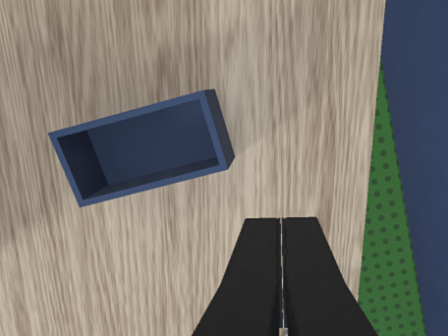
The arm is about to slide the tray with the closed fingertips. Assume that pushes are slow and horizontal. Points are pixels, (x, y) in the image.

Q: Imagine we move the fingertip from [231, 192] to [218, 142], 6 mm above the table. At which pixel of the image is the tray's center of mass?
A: [151, 145]

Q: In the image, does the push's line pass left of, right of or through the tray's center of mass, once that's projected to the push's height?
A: Right of it

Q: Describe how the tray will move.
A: It slides, and turns counterclockwise by about 20° (seen from above).
